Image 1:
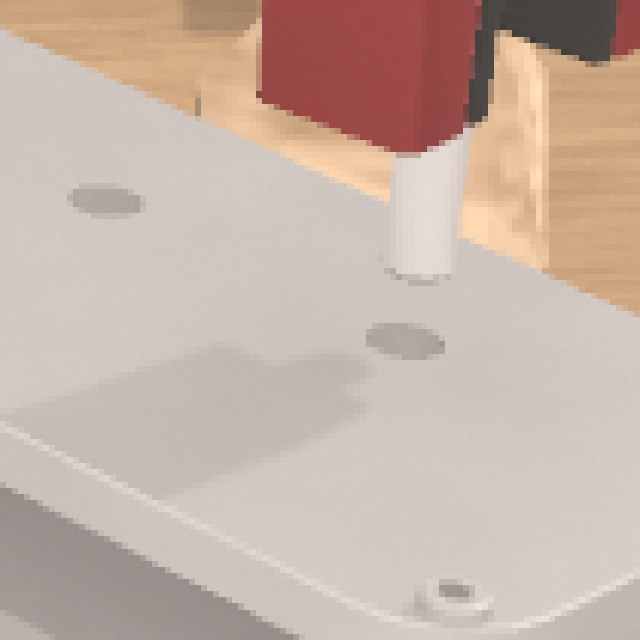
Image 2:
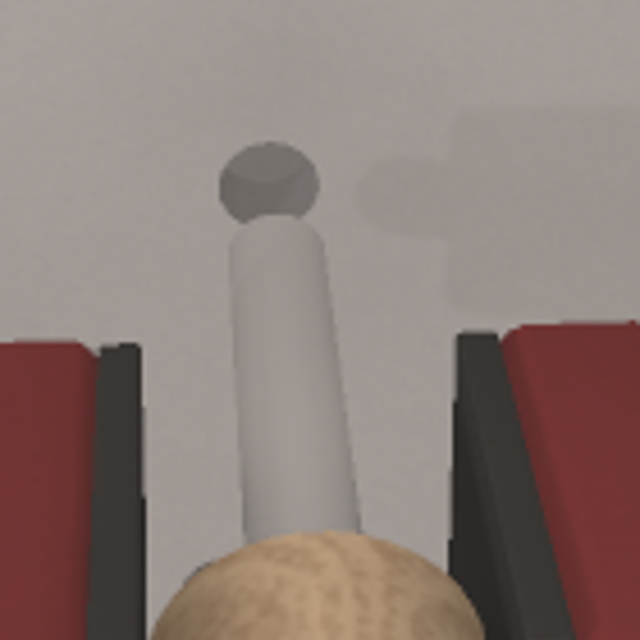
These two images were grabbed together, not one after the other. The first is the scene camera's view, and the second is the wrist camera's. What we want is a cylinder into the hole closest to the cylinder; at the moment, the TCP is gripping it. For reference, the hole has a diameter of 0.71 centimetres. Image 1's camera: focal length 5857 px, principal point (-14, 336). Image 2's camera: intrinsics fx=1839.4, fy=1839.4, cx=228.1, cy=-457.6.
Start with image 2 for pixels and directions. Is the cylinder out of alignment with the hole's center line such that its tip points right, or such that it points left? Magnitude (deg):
0°
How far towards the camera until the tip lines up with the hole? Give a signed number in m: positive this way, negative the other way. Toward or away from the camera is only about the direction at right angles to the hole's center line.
-0.0003
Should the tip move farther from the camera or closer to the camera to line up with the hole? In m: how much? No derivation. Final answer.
Farther, 0.0003 m
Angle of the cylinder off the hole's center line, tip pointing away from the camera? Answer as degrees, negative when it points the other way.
0
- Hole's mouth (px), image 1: (404, 340)
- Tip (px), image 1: (416, 272)
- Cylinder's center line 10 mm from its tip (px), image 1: (430, 168)
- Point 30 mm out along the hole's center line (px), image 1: (445, 29)
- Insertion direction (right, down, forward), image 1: [-0.09, 0.90, 0.44]
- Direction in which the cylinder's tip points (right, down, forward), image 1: [-0.09, 0.90, 0.44]
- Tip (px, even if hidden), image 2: (275, 246)
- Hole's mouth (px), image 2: (268, 186)
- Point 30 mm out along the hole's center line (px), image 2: (301, 527)
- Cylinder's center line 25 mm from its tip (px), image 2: (304, 551)
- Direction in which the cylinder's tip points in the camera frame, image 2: [-0.04, -0.28, 0.96]
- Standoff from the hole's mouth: 0.0069 m
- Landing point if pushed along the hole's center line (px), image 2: (269, 182)
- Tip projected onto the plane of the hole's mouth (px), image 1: (407, 342)
